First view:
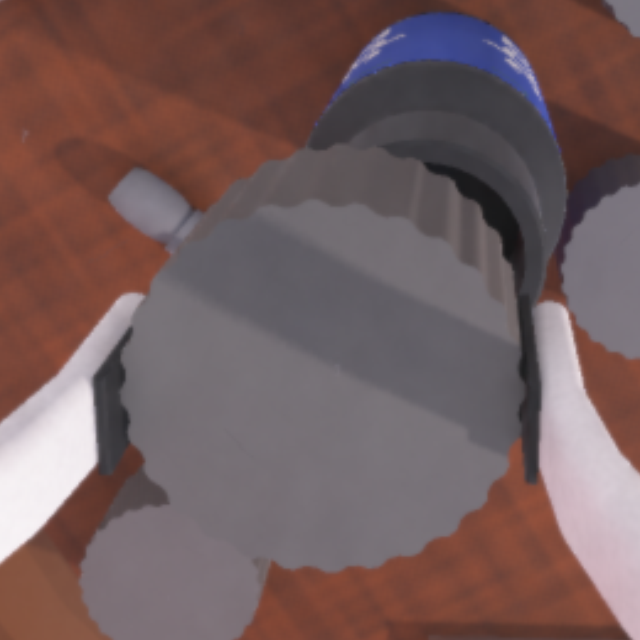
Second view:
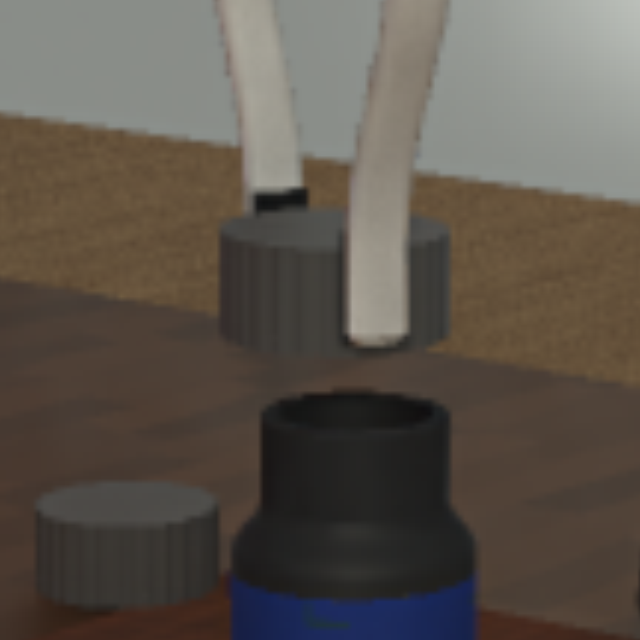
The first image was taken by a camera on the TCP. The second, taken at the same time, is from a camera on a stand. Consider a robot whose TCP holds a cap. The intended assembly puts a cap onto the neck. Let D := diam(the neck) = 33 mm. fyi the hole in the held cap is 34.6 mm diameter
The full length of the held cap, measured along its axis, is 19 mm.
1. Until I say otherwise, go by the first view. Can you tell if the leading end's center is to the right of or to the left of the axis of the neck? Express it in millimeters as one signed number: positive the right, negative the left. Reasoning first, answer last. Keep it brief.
Leading end at [347, 306], neck at [423, 260]
Gap along the axis ≈ 12.6 mm
Pushed straight on, it lands at [360, 263]
Its miss has a component of 61.6 px to the left
Scale that way ≈ 7.57 px/mm
Offset = 61.6 / 7.57 = 8.1 mm
Answer: -8.1

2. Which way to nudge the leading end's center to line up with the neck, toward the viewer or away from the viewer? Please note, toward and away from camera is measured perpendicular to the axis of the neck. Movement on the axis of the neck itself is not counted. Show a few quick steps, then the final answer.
The first view: leading end at [347, 306], neck at [423, 260]
The second view: leading end at [334, 332], neck at [355, 411]
Let g be the gap along the axis, d the offset away from the first view's camera, and s the offset to the right in the first view
s ≈ -8.1 mm
In the first view it looks 6.4 mm out along the axis: 0.4 g + 0.91 d + 0.07 s = 6.4
In the second view it looks 14.0 mm out along the axis: 0.97 g - 0.05 d - 0.23 s = 14.0
Solving: g = 12.6 mm, d = 2.1 mm
Answer: Toward

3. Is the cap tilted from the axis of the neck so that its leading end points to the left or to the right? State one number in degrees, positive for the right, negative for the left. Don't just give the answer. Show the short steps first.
Leading end at [347, 306]
10 mm back along its center line: [335, 349]
If it were straight, that would be at [335, 349]
The difference has a component of 0.0 px to the left
At about 9.26 px/mm, that's 0.0 / 9.26 = 0.0 mm
Its back end leans asin(0.0 / 10) = 0° that way
Answer: 0
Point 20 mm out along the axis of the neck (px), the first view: [414, 334]
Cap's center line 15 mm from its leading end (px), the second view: [334, 249]
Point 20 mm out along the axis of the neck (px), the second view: [356, 300]
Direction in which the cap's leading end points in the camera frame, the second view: [-0.04, 0.98, 0.21]
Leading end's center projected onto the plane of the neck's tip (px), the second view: [334, 401]
